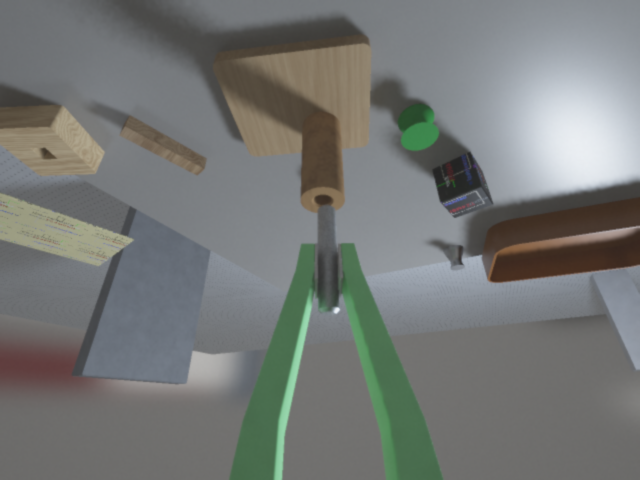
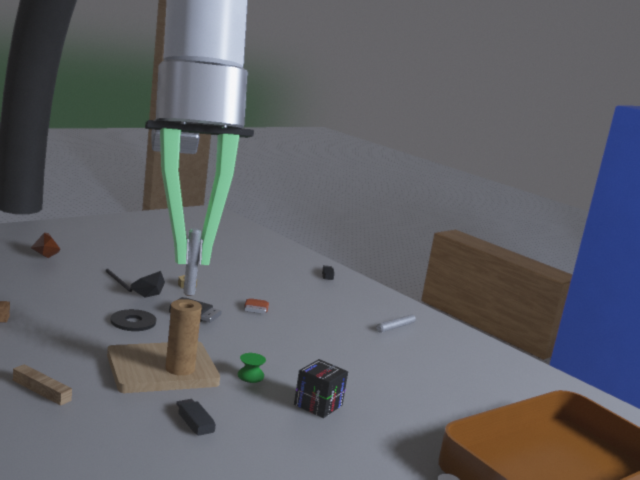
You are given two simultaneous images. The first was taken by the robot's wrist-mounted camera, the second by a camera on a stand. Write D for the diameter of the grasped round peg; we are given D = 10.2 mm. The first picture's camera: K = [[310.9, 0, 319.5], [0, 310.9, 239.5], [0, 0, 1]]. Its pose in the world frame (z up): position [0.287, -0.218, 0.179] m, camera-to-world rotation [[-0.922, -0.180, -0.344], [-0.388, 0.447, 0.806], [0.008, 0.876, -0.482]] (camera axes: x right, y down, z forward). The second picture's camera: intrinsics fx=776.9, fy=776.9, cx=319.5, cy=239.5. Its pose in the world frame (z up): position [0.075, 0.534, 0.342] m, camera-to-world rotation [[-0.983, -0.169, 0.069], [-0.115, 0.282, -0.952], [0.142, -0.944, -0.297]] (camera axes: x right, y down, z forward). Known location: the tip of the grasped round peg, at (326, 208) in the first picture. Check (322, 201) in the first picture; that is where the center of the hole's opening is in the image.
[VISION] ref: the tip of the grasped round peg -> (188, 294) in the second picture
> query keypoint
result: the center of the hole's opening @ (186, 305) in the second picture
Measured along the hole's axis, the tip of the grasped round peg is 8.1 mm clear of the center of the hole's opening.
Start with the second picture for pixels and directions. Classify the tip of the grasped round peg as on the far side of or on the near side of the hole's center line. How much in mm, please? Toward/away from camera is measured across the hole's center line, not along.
4.8 mm to the far side

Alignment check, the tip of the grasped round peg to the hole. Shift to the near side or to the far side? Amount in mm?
4.8 mm to the near side
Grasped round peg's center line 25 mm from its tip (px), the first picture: (327, 247)
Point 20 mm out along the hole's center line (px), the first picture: (323, 230)
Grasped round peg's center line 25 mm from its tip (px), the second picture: (191, 267)
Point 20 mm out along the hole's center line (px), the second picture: (188, 283)
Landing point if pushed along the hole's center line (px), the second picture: (188, 303)
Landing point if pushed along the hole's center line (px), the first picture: (326, 196)

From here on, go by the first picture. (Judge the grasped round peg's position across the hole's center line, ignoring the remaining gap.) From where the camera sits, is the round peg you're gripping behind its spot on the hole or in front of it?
In front

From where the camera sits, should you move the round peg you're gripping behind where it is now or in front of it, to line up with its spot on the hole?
Behind
